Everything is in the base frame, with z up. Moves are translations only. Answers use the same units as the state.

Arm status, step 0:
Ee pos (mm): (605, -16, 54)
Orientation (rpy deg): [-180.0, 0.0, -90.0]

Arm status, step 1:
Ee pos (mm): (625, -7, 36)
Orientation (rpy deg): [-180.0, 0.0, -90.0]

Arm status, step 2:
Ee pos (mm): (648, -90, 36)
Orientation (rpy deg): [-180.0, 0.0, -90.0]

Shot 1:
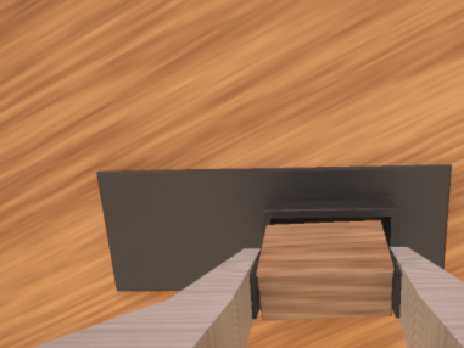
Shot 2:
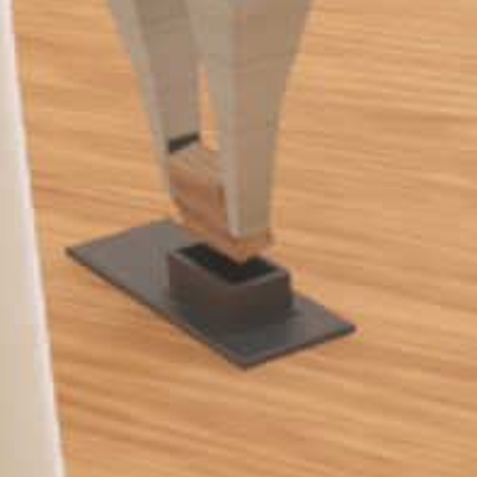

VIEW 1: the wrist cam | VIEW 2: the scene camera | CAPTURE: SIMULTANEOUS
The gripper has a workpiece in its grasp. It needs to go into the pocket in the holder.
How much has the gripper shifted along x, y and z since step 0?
(43, -74, -18)

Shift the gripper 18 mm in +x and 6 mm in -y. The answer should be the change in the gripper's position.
(18, -6, 0)

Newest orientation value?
[-180.0, 0.0, -90.0]
